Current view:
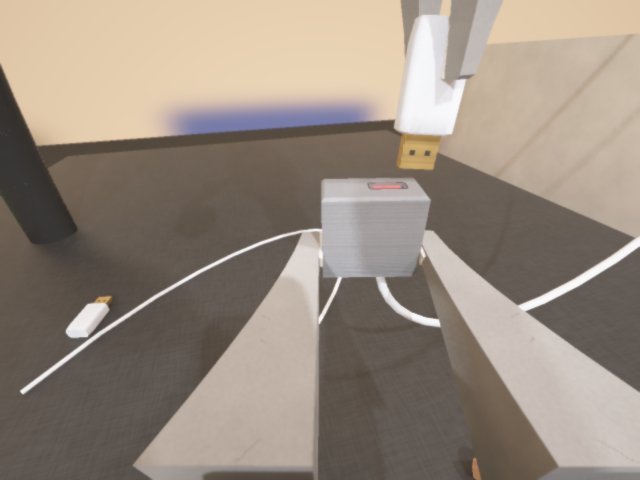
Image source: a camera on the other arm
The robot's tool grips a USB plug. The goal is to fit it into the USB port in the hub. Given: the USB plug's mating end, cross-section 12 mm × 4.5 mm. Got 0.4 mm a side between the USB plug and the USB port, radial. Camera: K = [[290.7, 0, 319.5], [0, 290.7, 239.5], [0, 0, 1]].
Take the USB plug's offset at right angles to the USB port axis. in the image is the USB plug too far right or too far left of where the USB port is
too far right
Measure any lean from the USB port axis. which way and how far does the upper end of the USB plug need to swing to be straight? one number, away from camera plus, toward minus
-3.6°
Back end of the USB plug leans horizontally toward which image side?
Right
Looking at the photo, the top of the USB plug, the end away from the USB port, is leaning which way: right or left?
right
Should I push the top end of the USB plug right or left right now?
Left
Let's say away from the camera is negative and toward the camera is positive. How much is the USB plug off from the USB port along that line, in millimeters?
-6.8 mm
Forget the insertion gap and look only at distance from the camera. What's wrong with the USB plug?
Too far from the camera.
